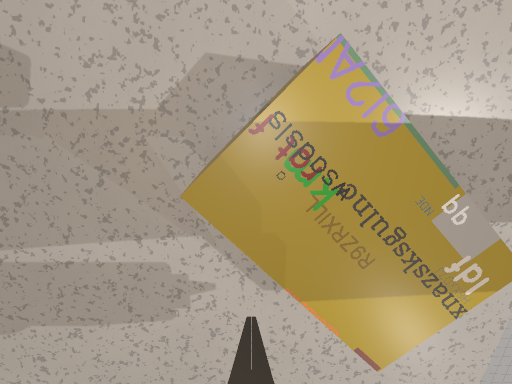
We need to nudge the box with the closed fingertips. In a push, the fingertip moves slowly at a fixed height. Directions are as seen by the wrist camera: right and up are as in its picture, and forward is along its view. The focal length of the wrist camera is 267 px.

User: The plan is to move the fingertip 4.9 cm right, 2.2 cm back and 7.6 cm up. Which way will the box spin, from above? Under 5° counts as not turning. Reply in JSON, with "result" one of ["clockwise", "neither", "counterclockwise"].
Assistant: {"result": "neither"}

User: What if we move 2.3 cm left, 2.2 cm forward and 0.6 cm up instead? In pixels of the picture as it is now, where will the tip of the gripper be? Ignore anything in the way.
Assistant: (215, 292)
